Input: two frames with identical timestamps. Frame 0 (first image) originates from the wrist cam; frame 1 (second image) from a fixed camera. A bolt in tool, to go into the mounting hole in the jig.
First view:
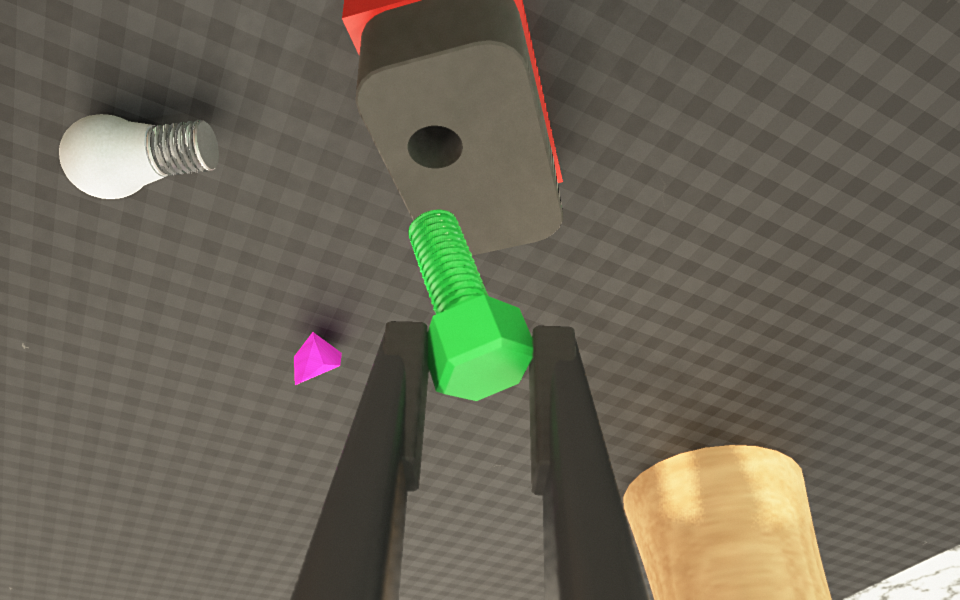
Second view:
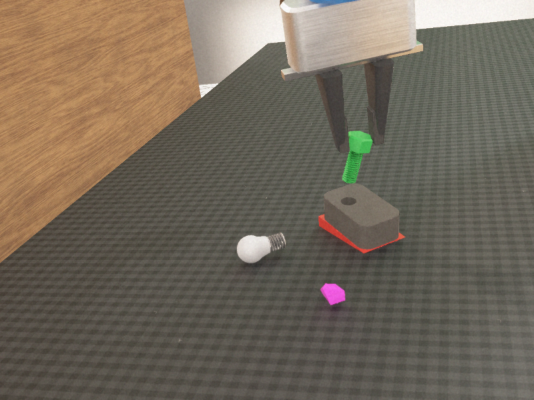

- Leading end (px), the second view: [348, 180]
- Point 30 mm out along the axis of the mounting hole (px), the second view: [348, 170]
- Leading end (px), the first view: [432, 227]
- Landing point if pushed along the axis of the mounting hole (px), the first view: [431, 160]
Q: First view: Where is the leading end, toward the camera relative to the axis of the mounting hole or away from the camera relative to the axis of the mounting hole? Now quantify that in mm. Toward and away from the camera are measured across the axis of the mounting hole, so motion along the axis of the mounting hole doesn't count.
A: Away, 4.1 mm
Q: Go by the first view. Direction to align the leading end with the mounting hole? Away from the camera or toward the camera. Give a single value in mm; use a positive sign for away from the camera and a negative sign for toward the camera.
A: -4.1
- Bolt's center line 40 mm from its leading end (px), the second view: [360, 136]
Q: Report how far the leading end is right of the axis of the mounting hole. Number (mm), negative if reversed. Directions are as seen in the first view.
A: -1.0
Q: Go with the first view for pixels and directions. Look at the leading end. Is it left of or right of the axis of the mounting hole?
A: Left
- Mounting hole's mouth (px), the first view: [435, 147]
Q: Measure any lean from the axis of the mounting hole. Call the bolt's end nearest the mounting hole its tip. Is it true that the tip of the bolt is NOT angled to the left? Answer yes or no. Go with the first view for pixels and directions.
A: no
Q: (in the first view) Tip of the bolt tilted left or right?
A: Left
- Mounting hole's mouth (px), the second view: [348, 201]
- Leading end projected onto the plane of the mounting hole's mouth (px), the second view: [348, 203]
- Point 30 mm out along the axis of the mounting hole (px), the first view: [437, 239]
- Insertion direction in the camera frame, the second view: [0.07, 0.86, 0.50]
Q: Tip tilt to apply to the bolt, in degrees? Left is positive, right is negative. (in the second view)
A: -14°
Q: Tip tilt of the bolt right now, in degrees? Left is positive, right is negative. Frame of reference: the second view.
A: +14°
